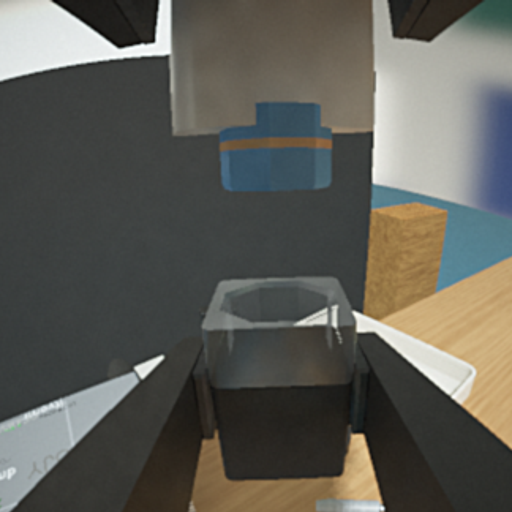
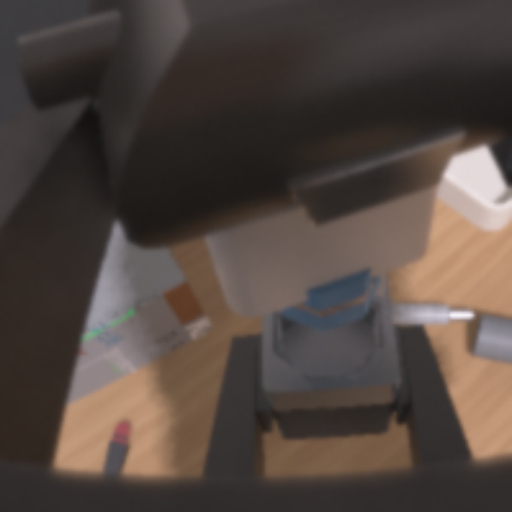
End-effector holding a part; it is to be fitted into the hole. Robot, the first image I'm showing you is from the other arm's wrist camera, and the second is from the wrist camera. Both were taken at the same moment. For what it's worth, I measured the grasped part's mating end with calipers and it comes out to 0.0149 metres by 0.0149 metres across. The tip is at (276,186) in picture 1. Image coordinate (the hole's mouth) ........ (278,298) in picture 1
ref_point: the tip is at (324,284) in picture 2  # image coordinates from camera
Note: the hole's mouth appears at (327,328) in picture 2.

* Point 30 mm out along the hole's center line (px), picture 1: (274,113)
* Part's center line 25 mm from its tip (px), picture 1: (272,27)
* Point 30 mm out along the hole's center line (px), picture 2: (321,232)
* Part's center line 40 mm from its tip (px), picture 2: (311,82)
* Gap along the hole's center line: 18.7 mm
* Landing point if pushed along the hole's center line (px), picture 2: (328,337)
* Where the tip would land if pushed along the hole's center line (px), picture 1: (279,302)
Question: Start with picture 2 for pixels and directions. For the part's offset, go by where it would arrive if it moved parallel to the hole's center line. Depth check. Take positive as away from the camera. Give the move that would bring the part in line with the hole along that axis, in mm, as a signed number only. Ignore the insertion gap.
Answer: +1.7
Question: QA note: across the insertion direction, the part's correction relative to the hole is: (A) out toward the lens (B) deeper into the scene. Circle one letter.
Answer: B
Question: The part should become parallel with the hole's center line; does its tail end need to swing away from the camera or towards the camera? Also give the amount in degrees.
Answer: 0°
